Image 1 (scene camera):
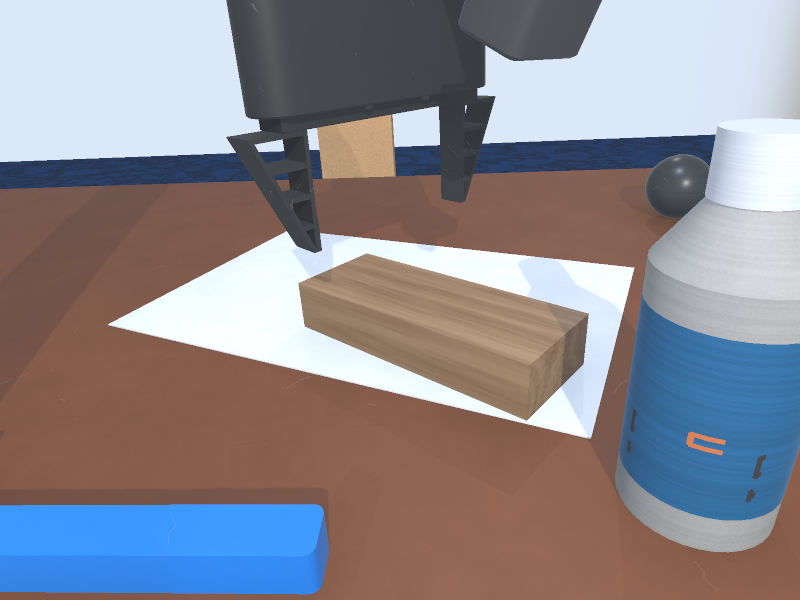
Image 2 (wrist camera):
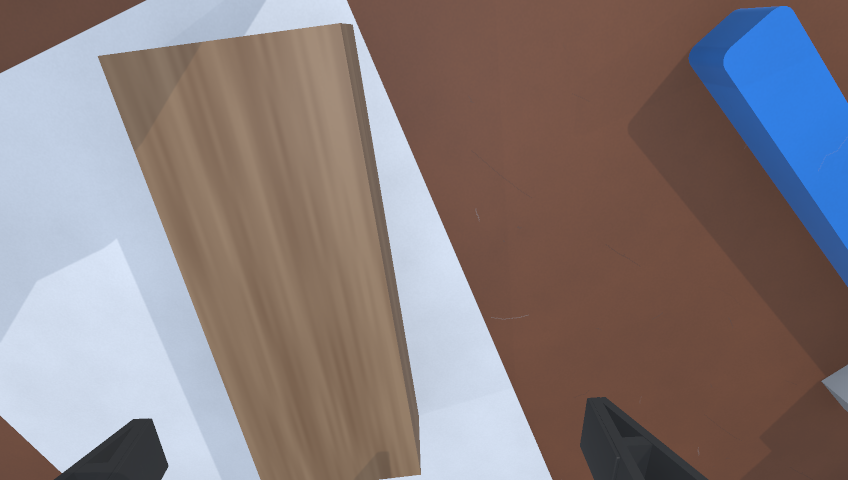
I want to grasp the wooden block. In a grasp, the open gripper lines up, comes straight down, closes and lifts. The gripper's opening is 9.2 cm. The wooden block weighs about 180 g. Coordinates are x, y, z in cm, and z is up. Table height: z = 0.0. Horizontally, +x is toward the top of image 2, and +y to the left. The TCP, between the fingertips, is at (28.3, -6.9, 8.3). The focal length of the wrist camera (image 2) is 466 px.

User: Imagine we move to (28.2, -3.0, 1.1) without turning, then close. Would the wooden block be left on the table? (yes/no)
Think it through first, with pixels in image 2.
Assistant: Open fingertips: (148, 285) and (407, 274)
Their height above the table: 1.1 cm
Way in: clear.
The fingers overlap it by 2.0 cm from their tips.
Width at the pads: 6.2 cm
Once gripped, the pads press on it about 5° from head-on.
Weight: about 180 g
Center of mass: (304, 286), 0.2 cm horizontally from the middle of where it's gripped
The pads can hold that.
Answer: no
